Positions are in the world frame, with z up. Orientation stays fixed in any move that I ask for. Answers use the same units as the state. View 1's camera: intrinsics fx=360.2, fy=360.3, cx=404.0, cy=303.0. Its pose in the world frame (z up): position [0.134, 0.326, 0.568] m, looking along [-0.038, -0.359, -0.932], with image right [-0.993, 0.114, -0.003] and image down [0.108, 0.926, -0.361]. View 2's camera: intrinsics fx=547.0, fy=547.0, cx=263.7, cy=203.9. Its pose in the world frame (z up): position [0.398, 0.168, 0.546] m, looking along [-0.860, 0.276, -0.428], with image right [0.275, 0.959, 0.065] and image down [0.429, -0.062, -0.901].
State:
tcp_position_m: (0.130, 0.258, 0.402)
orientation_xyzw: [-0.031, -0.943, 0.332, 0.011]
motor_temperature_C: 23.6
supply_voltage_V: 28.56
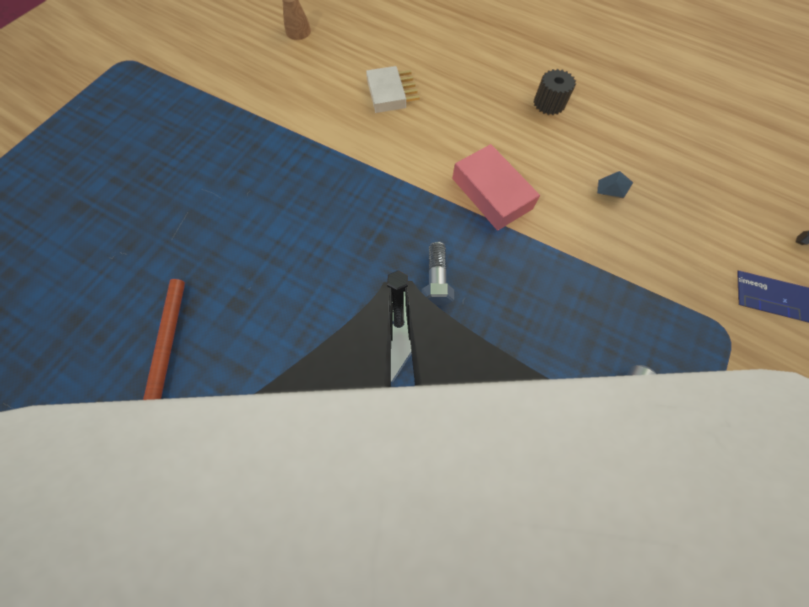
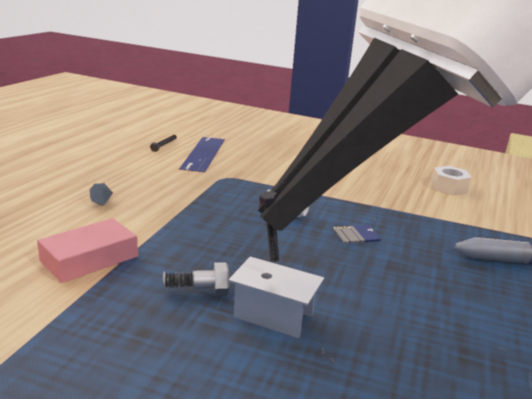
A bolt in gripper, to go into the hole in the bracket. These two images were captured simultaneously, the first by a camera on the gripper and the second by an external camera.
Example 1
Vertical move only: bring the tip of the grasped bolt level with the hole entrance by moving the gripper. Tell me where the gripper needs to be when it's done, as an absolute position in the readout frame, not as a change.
(0.130, 0.258, 0.391)
